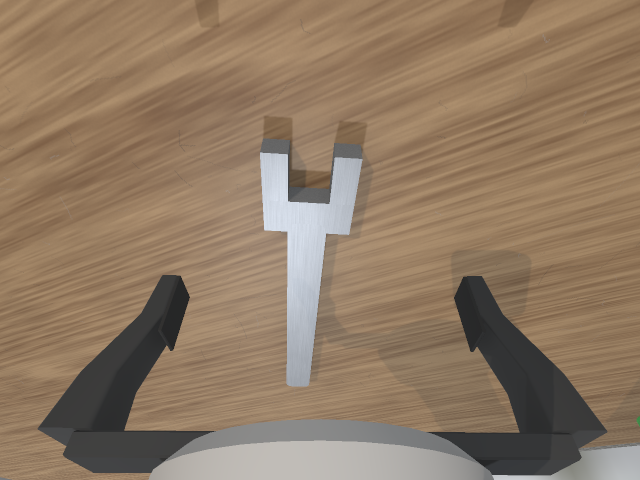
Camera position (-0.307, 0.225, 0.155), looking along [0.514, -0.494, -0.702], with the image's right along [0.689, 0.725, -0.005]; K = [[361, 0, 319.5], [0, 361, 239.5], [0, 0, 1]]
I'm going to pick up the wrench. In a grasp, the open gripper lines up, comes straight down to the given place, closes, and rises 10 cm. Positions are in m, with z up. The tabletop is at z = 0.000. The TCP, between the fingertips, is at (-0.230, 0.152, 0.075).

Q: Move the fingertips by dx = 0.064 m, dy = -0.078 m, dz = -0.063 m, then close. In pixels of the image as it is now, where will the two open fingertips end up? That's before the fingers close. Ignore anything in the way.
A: (230, 302) and (375, 302)

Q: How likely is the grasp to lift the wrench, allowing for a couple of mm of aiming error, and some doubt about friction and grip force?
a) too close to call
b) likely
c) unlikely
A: a
